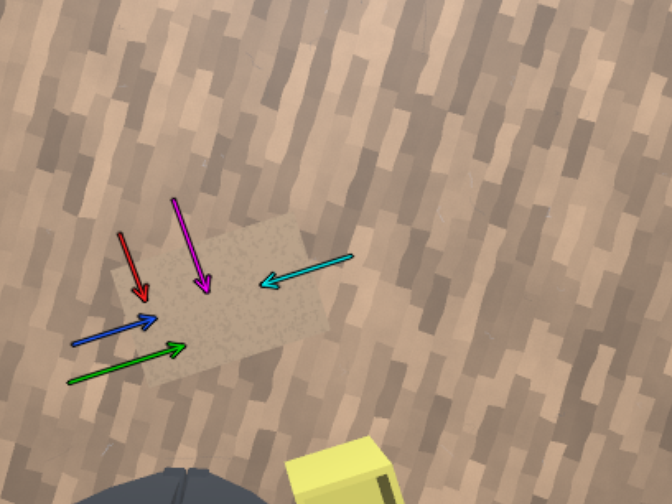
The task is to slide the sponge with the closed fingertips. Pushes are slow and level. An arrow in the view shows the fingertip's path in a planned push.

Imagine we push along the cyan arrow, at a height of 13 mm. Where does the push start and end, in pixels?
From [351, 256] to [262, 284]

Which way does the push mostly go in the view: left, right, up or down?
left

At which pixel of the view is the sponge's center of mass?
[221, 298]

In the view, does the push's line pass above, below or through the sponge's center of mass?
Through it

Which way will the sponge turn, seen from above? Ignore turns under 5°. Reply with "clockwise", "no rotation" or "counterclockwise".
no rotation
